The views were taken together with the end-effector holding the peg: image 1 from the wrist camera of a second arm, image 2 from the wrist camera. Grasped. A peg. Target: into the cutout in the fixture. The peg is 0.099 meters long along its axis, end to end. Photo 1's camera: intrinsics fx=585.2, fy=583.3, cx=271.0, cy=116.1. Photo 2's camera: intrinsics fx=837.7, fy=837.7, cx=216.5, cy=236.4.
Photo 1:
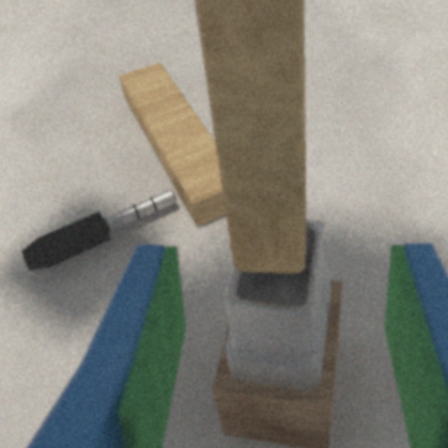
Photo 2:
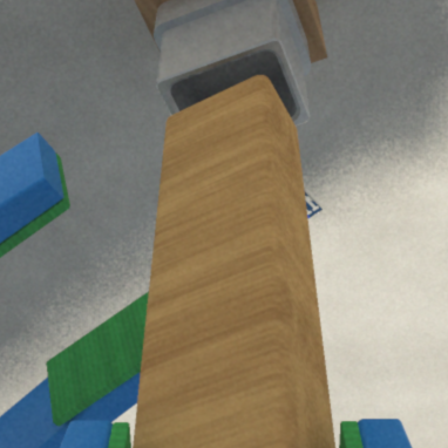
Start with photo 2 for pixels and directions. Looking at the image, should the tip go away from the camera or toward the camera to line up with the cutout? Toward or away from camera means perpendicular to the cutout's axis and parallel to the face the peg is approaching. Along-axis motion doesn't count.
away

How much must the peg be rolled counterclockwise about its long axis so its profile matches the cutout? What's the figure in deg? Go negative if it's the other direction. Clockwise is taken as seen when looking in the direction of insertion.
-6

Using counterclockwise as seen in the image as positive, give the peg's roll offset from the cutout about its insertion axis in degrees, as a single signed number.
6
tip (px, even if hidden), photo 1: [271, 234]
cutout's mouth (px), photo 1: [277, 259]
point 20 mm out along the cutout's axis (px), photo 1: [274, 207]
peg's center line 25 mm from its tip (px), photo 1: [266, 160]
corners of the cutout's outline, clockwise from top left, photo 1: [253, 218], [317, 225], [305, 305], [233, 296]
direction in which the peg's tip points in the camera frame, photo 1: [0.04, 0.76, 0.65]
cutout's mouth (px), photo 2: [234, 102]
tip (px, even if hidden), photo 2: [231, 124]
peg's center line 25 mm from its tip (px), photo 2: [232, 197]
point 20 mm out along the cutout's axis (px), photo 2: [234, 154]
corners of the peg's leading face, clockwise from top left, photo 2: [170, 118], [261, 75], [292, 129], [204, 168]
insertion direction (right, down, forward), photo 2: [0.01, -0.64, 0.77]
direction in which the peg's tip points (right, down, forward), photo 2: [0.01, -0.64, 0.77]
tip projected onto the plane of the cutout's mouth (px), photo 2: [231, 98]
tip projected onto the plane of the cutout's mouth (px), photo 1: [273, 259]
